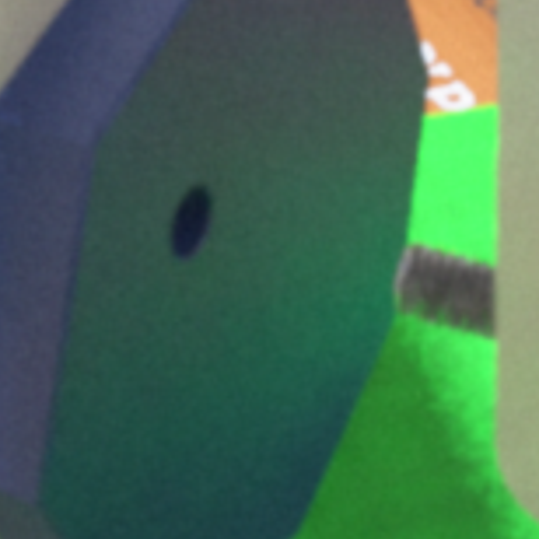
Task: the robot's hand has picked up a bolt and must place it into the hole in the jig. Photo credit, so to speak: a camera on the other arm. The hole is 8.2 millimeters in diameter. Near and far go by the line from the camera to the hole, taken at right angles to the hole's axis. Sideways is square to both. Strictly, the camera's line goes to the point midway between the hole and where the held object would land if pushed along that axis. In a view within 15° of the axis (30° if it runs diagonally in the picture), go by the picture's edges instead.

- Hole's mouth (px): (192, 222)
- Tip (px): (407, 276)
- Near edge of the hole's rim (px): (175, 217)
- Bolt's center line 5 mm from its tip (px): (452, 290)
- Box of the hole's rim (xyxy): [172, 186, 212, 259]
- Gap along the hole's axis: 25.7 mm
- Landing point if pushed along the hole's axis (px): (204, 214)
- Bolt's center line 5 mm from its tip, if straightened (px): (451, 290)
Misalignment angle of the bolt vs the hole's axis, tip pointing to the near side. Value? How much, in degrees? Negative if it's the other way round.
+3
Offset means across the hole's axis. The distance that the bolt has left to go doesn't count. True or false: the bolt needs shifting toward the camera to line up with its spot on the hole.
True
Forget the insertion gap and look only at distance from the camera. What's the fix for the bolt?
Move it toward the camera.
